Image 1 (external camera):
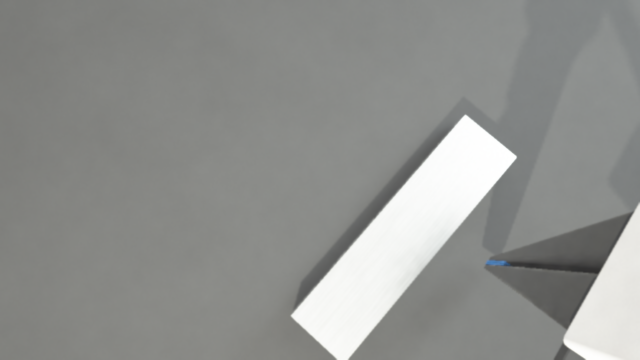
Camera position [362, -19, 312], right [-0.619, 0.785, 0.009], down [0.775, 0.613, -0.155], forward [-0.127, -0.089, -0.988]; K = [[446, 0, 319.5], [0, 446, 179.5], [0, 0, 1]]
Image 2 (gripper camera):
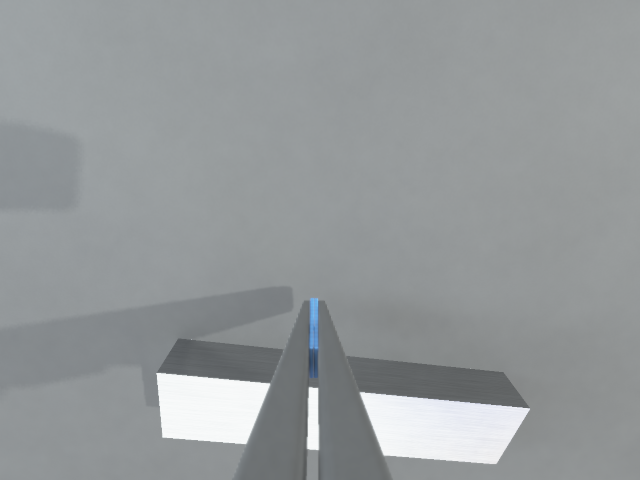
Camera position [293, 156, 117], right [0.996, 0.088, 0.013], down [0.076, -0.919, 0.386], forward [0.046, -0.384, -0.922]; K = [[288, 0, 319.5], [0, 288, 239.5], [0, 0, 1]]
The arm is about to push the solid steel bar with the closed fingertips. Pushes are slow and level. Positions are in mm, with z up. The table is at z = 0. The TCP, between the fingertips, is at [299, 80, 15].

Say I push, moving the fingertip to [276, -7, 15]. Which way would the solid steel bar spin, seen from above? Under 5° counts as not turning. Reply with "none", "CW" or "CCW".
CCW

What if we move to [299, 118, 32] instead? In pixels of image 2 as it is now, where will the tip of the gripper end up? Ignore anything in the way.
[323, 249]
